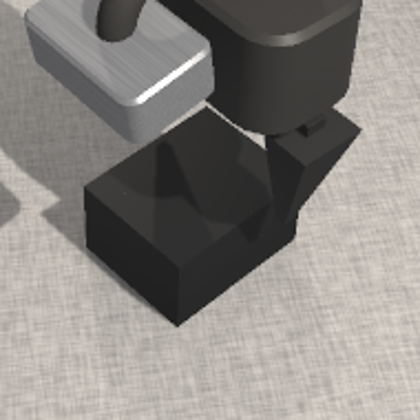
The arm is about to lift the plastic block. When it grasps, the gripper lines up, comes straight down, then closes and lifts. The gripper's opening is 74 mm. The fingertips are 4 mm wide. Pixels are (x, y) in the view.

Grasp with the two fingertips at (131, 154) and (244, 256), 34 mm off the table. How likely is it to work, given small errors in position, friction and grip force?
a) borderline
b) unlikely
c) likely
c
